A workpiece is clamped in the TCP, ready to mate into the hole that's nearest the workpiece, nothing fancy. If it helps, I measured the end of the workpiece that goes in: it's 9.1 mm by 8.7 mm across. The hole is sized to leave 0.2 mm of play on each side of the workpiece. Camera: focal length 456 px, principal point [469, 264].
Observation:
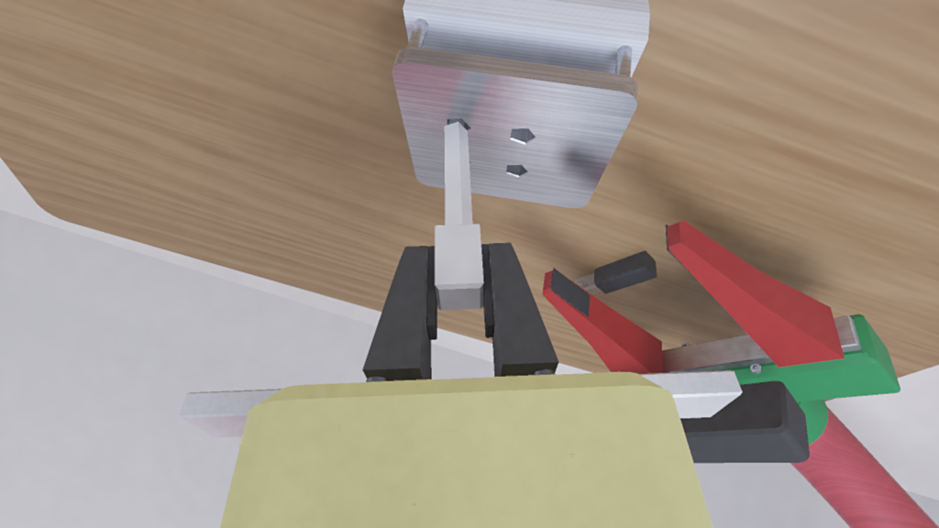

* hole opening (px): [457, 126]
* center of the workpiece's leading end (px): [455, 131]
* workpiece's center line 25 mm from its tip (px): [456, 177]
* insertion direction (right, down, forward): [0.18, -0.93, 0.33]
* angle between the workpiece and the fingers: 0°
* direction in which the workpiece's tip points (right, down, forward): [-0.04, -0.81, 0.58]
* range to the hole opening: 18.2 cm
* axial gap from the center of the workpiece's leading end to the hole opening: 2 mm
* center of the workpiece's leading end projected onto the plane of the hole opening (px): [455, 127]

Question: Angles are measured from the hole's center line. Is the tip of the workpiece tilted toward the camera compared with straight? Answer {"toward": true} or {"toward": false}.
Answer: {"toward": false}

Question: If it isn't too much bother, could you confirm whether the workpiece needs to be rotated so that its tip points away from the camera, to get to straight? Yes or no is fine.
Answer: No

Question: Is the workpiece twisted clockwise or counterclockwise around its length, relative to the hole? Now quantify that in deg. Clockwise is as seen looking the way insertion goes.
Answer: counterclockwise, 1°

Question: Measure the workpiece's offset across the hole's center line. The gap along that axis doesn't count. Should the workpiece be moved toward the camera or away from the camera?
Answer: toward the camera

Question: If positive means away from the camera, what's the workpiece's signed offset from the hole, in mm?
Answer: +1 mm
